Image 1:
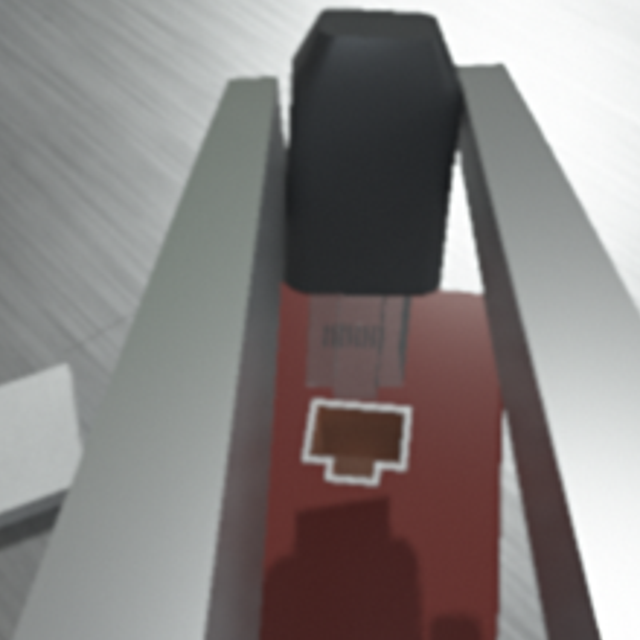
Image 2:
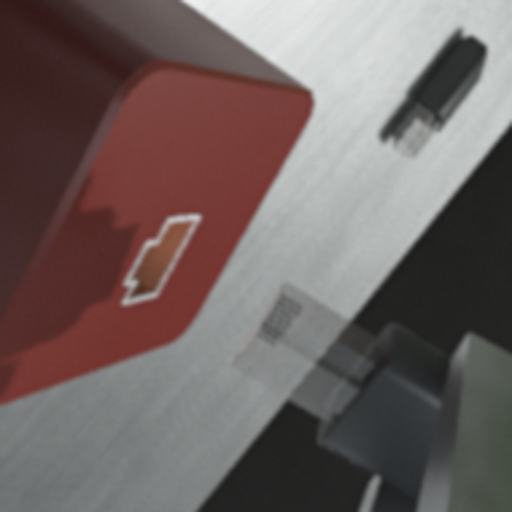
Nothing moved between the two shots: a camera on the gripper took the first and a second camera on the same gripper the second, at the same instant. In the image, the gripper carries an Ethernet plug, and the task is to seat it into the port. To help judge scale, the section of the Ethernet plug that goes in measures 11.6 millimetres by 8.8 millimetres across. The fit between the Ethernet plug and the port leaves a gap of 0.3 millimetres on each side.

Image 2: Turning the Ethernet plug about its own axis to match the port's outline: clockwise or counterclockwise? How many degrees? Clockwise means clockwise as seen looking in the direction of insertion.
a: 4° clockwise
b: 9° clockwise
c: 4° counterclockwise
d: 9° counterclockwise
b

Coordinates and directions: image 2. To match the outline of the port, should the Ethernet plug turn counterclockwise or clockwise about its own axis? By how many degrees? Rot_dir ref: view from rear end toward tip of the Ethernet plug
9° clockwise

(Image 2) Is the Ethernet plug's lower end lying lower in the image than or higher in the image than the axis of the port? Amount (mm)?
0.4 mm higher

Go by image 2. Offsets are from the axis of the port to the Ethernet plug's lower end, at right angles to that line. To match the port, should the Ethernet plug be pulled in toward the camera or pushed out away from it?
Pulled in

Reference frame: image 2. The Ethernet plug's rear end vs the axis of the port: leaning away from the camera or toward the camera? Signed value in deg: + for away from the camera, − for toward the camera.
21

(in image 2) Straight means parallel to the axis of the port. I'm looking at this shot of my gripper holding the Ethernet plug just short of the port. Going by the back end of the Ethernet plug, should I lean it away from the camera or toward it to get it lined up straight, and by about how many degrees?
Toward the camera, 21°
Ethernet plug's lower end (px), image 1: (353, 369)
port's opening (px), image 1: (357, 434)
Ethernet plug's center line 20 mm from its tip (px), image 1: (364, 231)
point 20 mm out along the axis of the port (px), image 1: (349, 355)
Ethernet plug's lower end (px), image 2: (258, 323)
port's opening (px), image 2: (161, 258)
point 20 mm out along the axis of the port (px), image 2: (287, 346)
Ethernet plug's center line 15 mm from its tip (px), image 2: (354, 380)
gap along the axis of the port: 14.8 mm
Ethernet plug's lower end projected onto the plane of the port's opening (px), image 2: (166, 258)
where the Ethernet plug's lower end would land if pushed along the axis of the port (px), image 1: (359, 425)

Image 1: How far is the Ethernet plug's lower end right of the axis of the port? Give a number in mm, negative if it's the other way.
0.3
